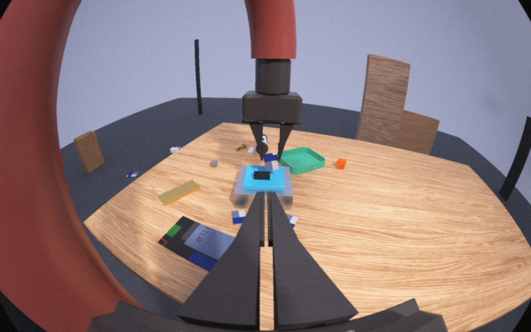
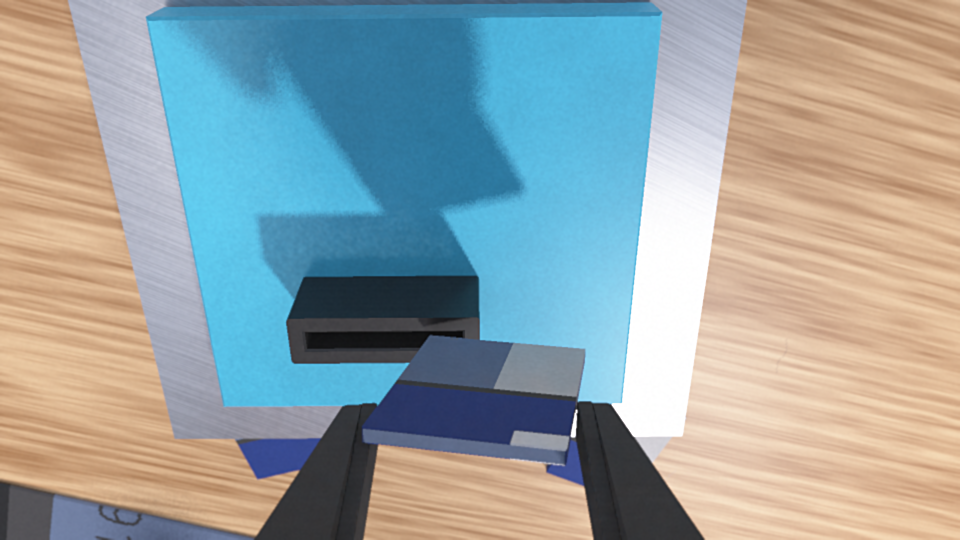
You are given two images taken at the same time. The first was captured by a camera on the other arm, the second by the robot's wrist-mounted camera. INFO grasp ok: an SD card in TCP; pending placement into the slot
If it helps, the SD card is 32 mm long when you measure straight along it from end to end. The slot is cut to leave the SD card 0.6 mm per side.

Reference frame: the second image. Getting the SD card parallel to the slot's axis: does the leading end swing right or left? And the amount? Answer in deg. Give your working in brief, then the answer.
Leading end at (506, 348)
30 mm back along its center line: (465, 438)
If it were straight, that would be at (515, 488)
The difference has a component of 54.6 px left
At about 8.45 px/mm, that's 54.6 / 8.45 = 6.5 mm
Its tail end leans asin(6.5 / 30) = 13° that way, so its leading end points right
So: left, 13 degrees
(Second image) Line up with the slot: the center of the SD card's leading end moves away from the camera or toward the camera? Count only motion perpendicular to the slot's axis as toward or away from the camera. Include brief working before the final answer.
The second image: leading end at (506, 348), slot at (384, 341)
The first image: leading end at (272, 170), slot at (261, 172)
Let g be the gap along the axis, d the offset away from the second image's camera, and s the offset to the right in the second image
s ≈ 19.1 mm
In the second image it looks -2.1 mm out along the axis: 0.56 g + 0.82 d - 0.11 s = -2.1
In the first image it looks 4.4 mm out along the axis: 0.84 g - 0.53 d - 0.06 s = 4.4
Solving: g = 4.6 mm, d = -3.2 mm
So: away
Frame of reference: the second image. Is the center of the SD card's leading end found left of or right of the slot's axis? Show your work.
Leading end at (506, 348), slot at (384, 341)
Gap along the axis ≈ 4.7 mm
Pushed straight in, it lands at (505, 331)
Its miss has a component of 120.3 px right
Scale that way ≈ 6.31 px/mm
Offset = 120.3 / 6.31 = 19.1 mm
So: right
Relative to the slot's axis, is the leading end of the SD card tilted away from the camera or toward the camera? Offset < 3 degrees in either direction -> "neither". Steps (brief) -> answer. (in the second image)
If it were straight, the SD card would be seen about 34° from end-on
It's seen about 23° from end-on
Its tail end leans 34 - 23 = 11° toward the camera, so its leading end points away from the camera
So: away
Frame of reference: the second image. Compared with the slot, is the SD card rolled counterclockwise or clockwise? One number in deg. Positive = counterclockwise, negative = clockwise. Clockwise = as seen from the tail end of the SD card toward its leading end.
0
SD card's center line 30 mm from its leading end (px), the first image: (269, 154)
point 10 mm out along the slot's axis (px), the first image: (262, 167)
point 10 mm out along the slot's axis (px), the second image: (377, 378)
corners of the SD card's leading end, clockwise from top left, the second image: (430, 335), (585, 348), (585, 361), (430, 347)
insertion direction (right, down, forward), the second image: [0.00, -0.48, 0.88]
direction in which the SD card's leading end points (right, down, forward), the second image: [0.20, -0.26, 0.94]
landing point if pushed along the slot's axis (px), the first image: (272, 172)
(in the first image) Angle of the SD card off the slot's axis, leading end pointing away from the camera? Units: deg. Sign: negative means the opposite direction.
-13
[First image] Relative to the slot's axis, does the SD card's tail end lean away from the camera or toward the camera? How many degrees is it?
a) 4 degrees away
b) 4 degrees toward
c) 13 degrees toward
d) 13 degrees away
d
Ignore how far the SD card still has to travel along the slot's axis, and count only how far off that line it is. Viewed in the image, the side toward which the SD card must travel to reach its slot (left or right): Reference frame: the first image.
Left
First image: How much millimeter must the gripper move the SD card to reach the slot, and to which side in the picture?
19.3 mm to the left
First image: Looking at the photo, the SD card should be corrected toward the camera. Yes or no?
Yes
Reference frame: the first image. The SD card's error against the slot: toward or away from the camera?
Away
